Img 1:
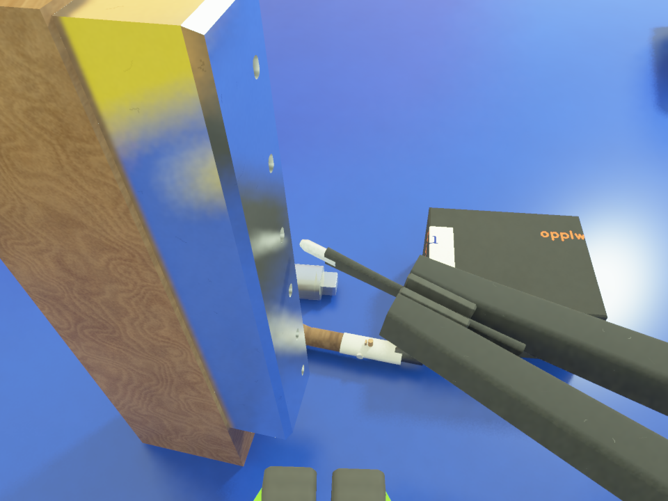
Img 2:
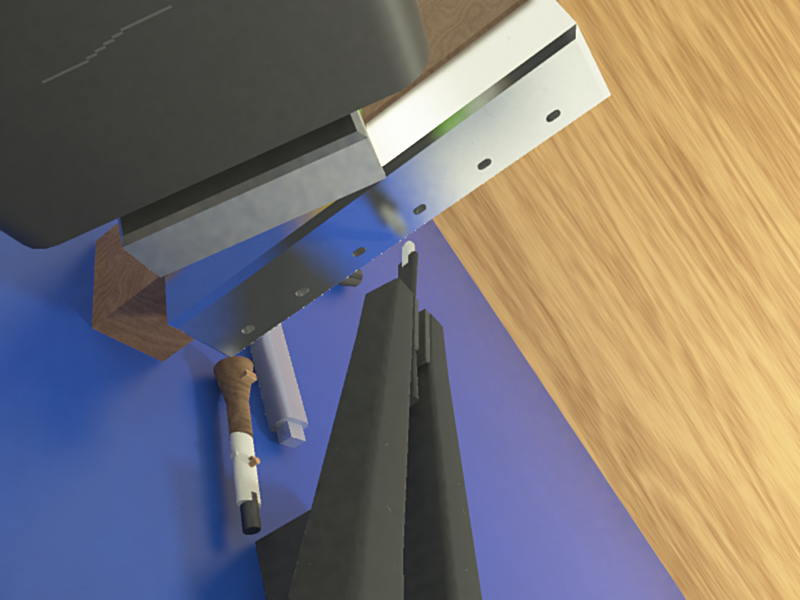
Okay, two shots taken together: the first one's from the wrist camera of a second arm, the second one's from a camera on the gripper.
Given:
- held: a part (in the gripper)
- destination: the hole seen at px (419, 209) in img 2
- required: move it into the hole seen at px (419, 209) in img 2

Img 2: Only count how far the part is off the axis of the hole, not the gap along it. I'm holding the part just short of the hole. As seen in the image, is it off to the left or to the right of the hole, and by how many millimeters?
To the left, 6.3 mm
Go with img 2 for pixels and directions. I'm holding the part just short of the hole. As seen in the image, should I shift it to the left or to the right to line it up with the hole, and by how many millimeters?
To the right, 6.3 mm
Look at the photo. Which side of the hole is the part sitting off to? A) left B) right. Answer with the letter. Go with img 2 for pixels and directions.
A
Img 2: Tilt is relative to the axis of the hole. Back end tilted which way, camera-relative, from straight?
Toward the camera.
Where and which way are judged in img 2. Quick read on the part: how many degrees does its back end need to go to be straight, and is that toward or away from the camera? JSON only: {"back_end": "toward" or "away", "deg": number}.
{"back_end": "away", "deg": 12}
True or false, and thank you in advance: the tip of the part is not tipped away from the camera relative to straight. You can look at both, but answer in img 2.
False
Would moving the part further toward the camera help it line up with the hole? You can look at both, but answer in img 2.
Yes
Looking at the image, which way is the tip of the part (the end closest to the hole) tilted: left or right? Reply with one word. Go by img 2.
right
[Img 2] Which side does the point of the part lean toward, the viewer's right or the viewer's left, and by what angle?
The viewer's right, 13°
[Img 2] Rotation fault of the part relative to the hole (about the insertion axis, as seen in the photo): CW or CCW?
CCW
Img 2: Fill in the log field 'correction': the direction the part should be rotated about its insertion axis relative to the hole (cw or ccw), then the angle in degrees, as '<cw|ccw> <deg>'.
cw 17
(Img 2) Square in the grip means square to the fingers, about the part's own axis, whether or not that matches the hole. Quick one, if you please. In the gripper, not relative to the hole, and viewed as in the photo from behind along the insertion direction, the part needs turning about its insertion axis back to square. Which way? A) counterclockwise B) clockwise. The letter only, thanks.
B
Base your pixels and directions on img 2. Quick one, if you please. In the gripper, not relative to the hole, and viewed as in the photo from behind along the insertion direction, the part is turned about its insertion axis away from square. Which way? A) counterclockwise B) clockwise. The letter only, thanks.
A
